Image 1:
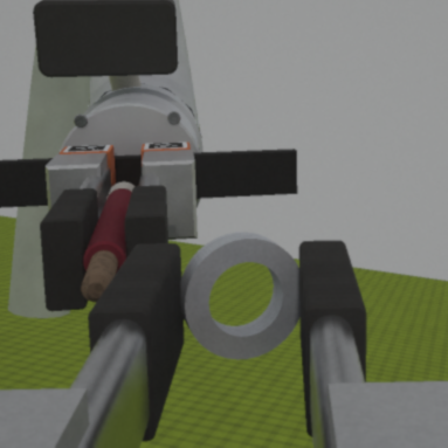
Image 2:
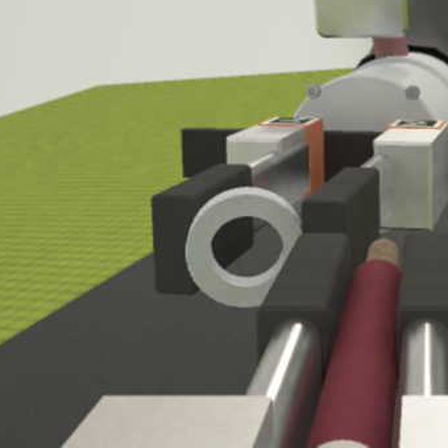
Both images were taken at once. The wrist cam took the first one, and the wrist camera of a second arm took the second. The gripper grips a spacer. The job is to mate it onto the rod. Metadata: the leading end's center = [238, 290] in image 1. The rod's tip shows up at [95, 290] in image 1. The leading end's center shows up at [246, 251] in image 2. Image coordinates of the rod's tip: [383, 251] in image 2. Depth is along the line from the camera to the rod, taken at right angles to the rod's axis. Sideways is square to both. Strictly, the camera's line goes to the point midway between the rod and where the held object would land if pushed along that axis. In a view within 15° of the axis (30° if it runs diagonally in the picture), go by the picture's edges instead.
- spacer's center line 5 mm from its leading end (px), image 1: [245, 297]
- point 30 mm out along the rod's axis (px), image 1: [78, 349]
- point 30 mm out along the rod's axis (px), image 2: [390, 214]
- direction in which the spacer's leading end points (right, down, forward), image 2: [0.19, 0.15, -0.97]
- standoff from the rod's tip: 3.0 mm
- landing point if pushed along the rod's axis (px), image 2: [243, 255]
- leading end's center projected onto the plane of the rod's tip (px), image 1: [237, 285]

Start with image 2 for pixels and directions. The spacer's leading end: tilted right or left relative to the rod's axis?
right

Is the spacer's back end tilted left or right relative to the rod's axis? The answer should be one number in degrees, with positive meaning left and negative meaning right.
10
